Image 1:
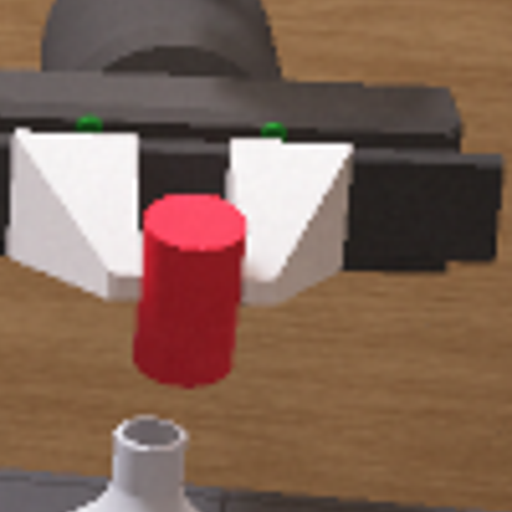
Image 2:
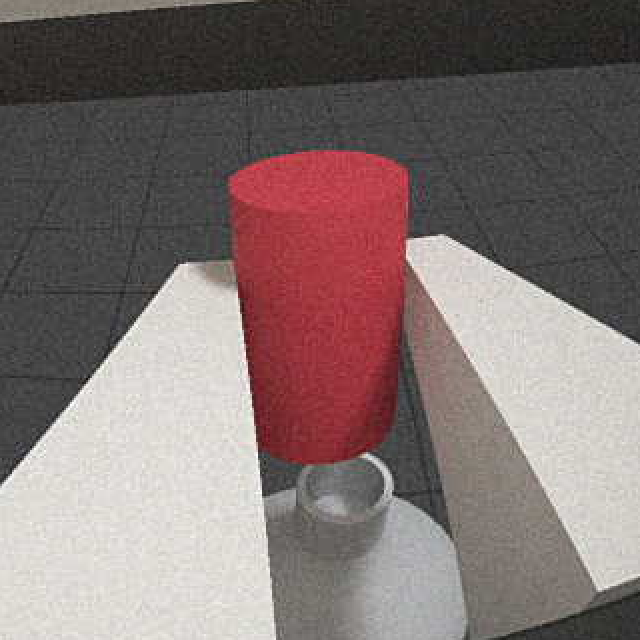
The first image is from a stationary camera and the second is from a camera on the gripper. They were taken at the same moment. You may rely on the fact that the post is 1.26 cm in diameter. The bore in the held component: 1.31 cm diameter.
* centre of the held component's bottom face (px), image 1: x=182, y=360
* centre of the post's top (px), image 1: x=151, y=433
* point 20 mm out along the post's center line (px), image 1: x=159, y=333
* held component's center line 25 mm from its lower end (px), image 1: x=194, y=241
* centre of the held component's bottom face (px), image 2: x=318, y=415
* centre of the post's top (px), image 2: x=345, y=484
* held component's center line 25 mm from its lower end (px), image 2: x=319, y=218
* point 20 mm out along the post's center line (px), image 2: x=359, y=376
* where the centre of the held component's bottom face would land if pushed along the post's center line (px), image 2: x=311, y=490
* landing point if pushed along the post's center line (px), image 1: x=176, y=433

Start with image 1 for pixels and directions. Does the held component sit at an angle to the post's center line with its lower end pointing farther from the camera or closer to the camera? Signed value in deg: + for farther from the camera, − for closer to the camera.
8.2

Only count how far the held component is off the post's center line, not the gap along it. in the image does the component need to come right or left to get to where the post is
left

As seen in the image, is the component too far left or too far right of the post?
Too far right

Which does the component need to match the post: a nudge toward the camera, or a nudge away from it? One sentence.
It needs a nudge toward the camera.

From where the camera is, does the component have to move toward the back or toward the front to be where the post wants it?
front
